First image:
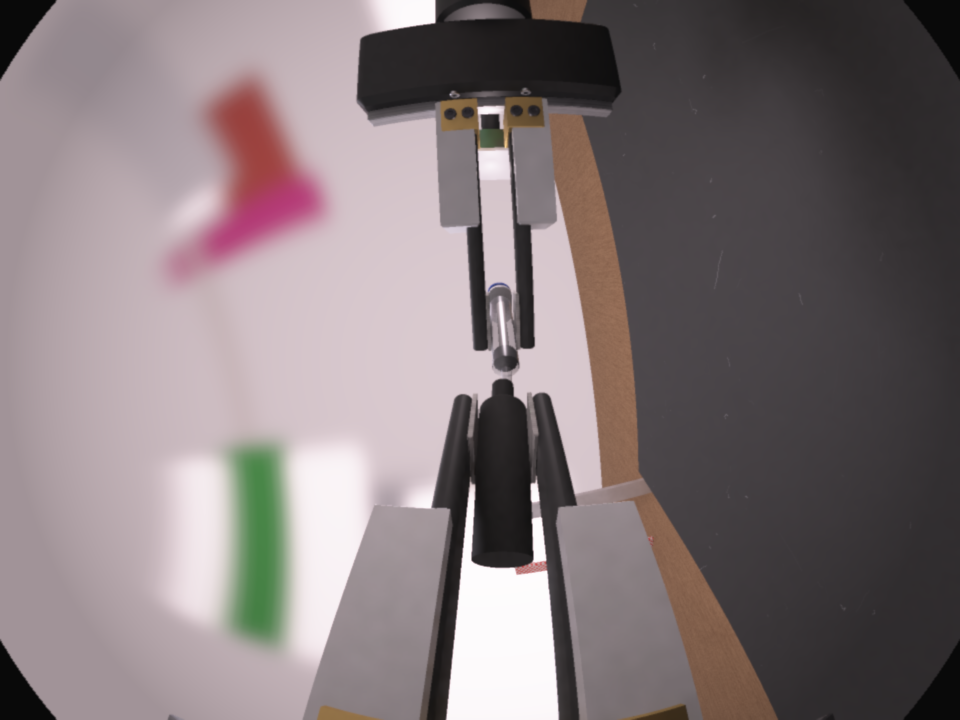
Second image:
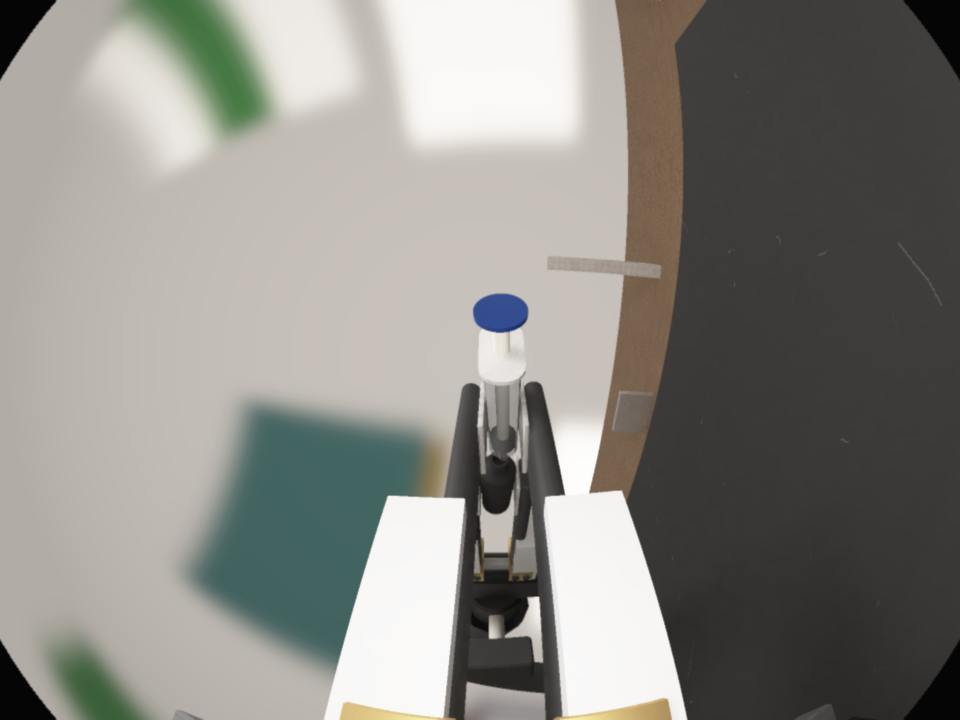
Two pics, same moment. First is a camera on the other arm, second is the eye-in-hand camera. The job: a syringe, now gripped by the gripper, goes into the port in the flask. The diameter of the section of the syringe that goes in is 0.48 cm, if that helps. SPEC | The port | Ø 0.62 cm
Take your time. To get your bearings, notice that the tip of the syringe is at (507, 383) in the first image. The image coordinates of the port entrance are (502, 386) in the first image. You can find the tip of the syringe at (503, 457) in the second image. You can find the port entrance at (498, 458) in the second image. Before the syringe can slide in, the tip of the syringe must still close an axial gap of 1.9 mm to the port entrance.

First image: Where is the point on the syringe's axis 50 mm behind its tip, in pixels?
(501, 321)

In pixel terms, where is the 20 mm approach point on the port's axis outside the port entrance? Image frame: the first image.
(502, 355)

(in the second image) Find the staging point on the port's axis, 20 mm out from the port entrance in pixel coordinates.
(500, 440)

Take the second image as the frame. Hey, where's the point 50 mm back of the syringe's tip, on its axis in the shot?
(502, 390)

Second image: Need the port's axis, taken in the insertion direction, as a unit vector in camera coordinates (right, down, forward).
[0.02, 0.63, 0.77]

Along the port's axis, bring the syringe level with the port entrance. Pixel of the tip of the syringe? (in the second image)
(503, 458)

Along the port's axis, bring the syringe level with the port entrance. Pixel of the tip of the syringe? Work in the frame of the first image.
(507, 386)

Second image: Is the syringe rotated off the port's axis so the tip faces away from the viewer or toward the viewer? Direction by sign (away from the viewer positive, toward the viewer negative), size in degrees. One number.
-3

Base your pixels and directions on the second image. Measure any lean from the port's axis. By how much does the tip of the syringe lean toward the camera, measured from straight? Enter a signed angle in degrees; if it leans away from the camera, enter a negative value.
3°

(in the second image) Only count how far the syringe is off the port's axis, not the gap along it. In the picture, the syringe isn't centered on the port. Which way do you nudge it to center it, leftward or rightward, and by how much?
Leftward, 1.9 mm

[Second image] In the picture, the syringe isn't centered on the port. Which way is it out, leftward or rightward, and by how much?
Rightward, 1.9 mm

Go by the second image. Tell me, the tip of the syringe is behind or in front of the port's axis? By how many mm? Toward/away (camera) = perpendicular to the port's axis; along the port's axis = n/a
behind, 0.2 mm
